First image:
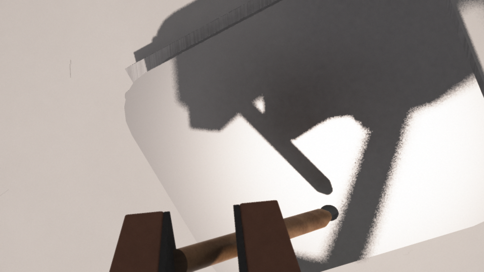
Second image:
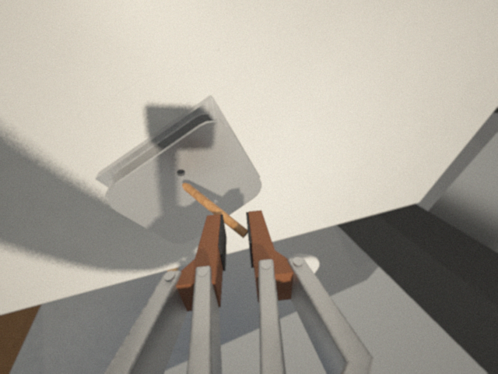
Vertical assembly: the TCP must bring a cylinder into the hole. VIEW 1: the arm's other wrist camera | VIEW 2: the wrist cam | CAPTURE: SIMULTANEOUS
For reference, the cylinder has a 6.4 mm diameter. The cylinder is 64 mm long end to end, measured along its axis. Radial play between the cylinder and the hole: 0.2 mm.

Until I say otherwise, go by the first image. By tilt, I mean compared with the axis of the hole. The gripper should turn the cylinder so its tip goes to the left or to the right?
So the tip goes to the left.
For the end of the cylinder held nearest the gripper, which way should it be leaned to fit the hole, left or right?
right
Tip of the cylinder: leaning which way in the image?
Right
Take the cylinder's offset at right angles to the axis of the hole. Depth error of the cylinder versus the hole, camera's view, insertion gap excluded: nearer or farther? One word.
nearer
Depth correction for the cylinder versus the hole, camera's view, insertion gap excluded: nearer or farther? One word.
farther
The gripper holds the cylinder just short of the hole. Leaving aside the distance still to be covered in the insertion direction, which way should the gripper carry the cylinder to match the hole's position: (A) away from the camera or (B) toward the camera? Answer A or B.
A
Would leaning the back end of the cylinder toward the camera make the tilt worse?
Yes
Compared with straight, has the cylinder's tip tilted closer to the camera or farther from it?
Farther from the camera.
